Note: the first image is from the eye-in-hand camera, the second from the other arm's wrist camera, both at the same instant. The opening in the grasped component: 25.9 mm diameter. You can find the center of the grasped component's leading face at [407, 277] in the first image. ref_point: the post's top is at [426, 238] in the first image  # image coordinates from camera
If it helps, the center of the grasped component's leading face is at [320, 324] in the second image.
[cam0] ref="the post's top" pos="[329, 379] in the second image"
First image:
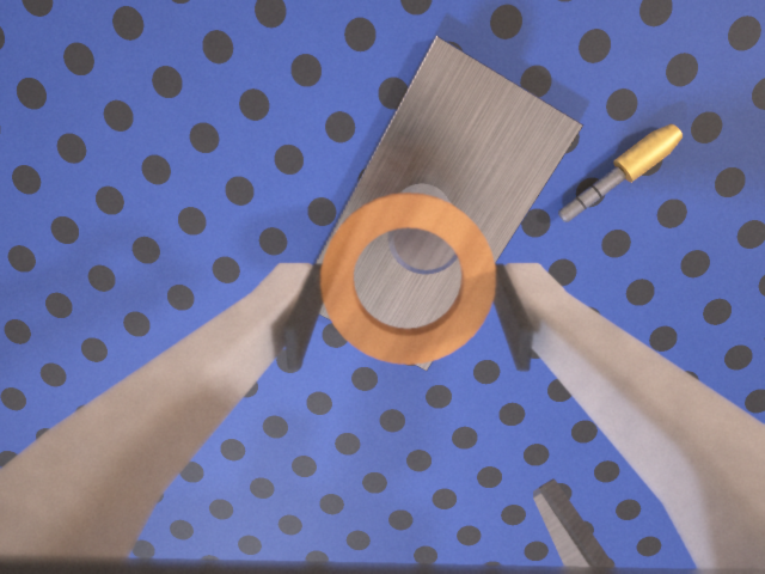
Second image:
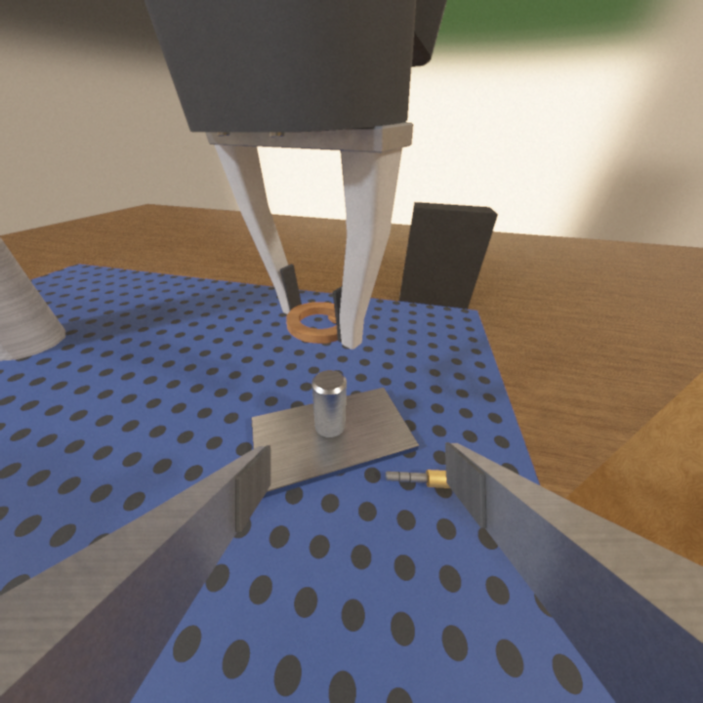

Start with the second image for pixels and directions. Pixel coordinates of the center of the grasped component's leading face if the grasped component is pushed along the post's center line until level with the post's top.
[322, 376]
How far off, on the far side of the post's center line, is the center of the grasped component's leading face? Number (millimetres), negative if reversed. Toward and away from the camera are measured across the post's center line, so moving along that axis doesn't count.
4.2
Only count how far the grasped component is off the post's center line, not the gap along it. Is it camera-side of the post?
No.
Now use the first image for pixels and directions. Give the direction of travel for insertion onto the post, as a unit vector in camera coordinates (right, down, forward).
[0.03, -0.27, 0.96]
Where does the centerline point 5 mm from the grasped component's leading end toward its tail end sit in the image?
[408, 282]
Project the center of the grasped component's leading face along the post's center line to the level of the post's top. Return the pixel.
[406, 240]
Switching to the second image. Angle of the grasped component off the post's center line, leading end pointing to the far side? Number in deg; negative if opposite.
0.3
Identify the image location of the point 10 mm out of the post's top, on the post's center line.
[328, 369]
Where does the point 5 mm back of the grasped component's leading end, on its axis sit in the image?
[320, 317]
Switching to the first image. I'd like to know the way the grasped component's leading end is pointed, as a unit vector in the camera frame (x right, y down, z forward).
[0.00, -0.25, 0.97]
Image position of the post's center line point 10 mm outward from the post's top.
[427, 245]
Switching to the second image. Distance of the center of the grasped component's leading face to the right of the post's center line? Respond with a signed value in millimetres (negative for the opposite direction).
-4.8
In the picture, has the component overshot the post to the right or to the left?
It has overshot to the left.
